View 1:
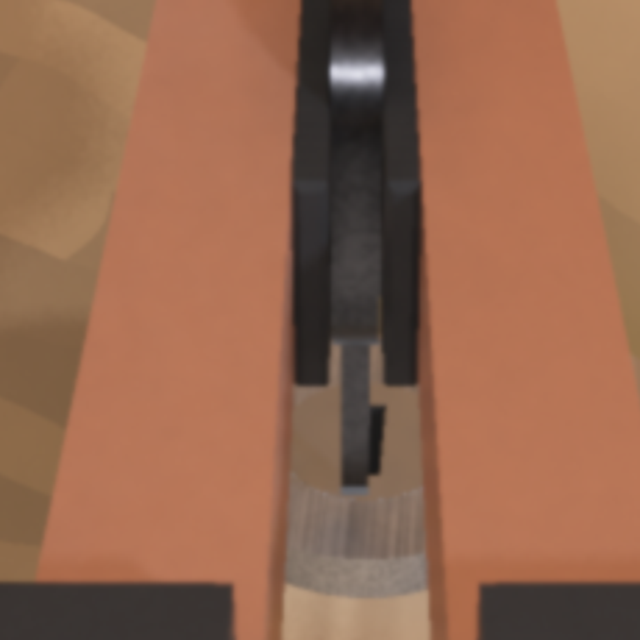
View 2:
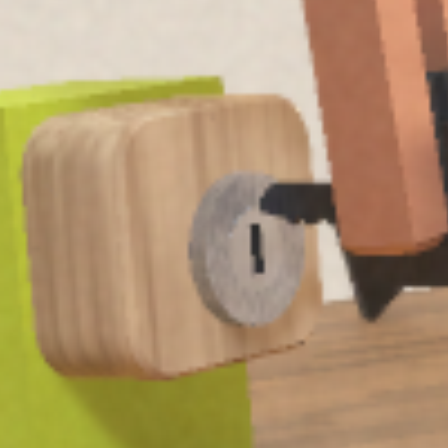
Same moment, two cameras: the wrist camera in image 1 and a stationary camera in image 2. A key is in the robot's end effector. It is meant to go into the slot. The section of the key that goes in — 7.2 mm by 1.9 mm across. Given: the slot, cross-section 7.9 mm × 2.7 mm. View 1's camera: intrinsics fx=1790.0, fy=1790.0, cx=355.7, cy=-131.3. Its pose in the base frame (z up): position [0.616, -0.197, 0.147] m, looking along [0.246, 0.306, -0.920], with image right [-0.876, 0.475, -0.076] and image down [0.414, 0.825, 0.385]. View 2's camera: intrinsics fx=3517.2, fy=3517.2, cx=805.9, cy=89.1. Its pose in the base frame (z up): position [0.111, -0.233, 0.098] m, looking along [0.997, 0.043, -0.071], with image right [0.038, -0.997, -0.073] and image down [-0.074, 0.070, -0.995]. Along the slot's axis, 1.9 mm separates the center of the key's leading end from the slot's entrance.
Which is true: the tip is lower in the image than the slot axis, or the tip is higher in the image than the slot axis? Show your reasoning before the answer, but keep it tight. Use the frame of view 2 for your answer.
Tip at (263, 205), slot at (256, 249)
Gap along the axis ≈ 1.9 mm
Pushed straight in, it lands at (254, 205)
Its miss has a component of 43.8 px toward the top of the picture
Scale that way ≈ 6.25 px/mm
Offset = 43.8 / 6.25 = 7.0 mm
=> Higher
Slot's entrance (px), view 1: (365, 439)
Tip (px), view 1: (354, 484)
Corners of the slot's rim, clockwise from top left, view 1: (352, 404), (386, 406), (380, 477), (343, 475)
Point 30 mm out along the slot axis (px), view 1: (367, 94)
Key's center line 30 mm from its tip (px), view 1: (356, 122)
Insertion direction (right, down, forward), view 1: [0.00, 0.92, 0.39]
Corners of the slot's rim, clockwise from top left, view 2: (249, 225), (260, 223), (264, 272), (253, 274)
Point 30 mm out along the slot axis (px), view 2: (406, 248)
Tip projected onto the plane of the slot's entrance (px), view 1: (354, 505)
